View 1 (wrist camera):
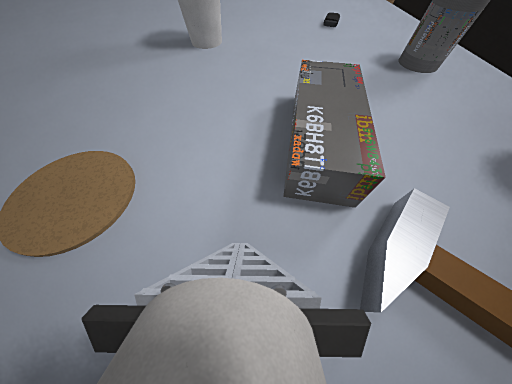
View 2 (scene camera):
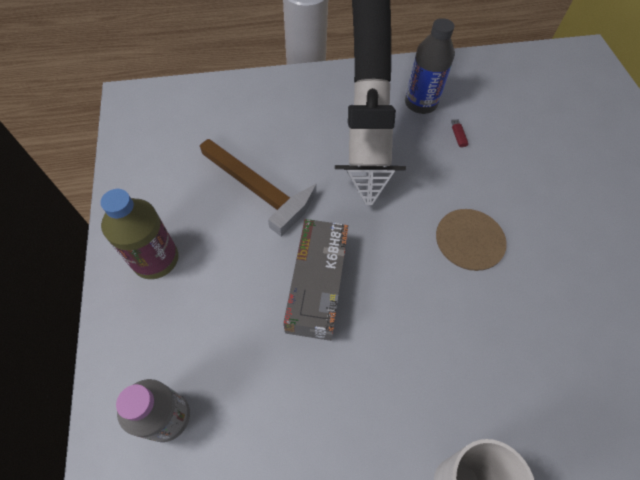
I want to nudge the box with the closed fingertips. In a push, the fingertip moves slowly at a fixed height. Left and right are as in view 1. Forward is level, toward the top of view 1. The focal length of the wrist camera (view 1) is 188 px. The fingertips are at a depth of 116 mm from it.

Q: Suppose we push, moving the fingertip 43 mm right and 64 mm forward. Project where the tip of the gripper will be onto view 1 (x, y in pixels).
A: (298, 165)

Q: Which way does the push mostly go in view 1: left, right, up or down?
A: up

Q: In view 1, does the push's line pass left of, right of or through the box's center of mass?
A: Through it

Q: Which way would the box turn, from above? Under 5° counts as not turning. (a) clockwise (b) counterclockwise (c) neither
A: c

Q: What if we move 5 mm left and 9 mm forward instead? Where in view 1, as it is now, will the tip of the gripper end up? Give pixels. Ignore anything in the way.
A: (232, 232)
